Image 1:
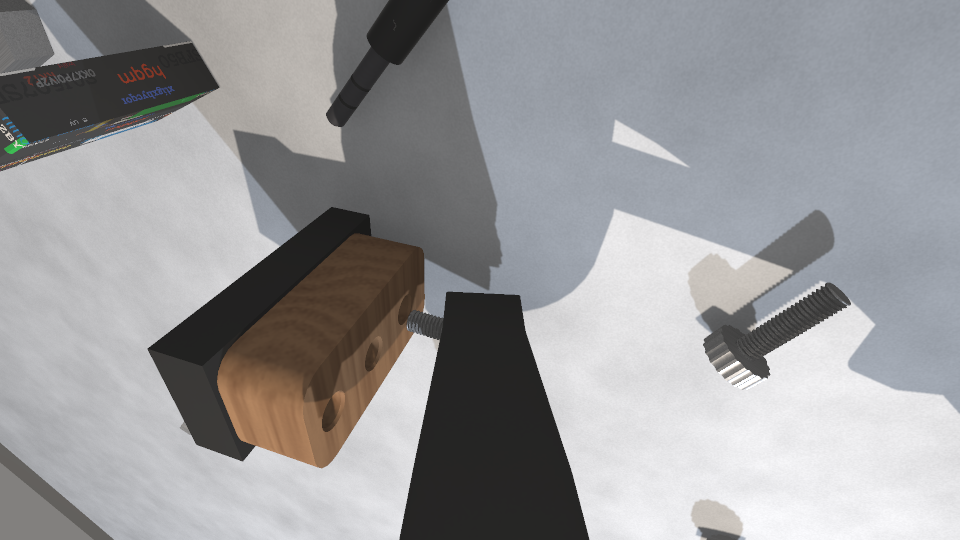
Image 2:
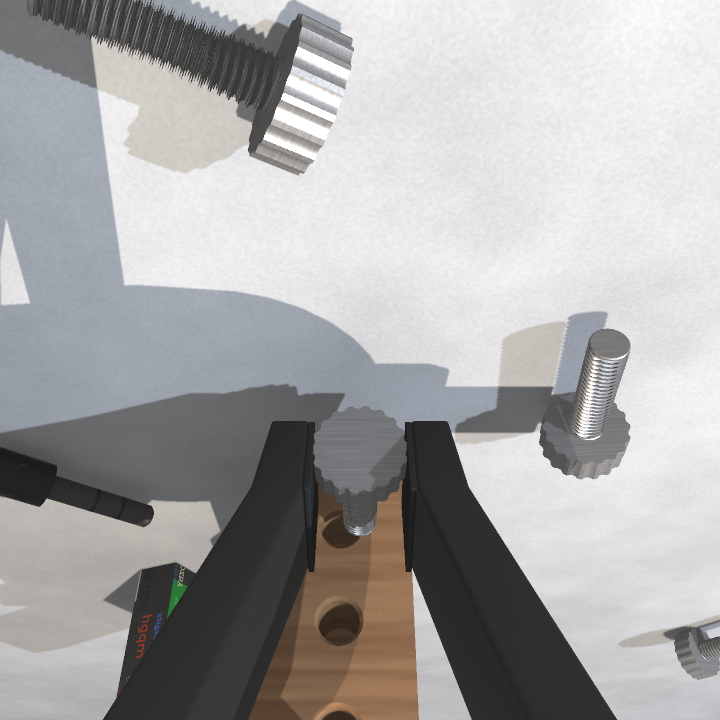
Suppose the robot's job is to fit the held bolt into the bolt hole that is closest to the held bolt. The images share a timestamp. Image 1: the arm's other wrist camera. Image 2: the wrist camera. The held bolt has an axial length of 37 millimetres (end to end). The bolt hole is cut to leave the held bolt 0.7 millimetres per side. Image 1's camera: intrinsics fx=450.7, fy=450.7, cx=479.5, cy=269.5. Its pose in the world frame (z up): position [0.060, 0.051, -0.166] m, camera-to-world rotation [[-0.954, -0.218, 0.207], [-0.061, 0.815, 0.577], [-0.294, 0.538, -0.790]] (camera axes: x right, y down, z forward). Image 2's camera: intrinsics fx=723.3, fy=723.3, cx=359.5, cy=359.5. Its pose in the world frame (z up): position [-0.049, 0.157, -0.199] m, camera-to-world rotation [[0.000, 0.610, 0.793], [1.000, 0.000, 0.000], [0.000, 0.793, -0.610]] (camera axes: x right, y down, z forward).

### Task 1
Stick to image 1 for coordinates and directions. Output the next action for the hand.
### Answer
Shift the held bolt 0.30 cm up in the image and 0.37 cm toward the camera. Then guide it straight in.
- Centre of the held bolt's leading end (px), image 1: [411, 320]
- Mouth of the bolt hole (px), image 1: [405, 309]
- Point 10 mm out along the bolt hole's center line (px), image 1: [432, 316]
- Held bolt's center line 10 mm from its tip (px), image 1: [437, 327]
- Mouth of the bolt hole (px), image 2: [340, 526]
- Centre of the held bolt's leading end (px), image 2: [360, 521]
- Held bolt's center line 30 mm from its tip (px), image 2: [359, 463]
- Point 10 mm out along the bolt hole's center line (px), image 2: [339, 508]
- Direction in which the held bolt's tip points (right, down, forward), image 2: [0.00, 0.58, 0.82]
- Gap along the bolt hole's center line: 0.19 cm
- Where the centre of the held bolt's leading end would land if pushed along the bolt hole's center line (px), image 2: [360, 524]
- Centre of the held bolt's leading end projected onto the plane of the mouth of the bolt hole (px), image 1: [406, 318]
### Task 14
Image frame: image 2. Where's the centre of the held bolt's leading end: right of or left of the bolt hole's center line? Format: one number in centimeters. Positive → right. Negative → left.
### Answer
0.47
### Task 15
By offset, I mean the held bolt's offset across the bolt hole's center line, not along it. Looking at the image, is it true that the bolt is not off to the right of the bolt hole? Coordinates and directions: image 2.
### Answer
No
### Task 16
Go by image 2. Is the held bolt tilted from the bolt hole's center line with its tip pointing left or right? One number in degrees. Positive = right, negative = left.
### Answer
0
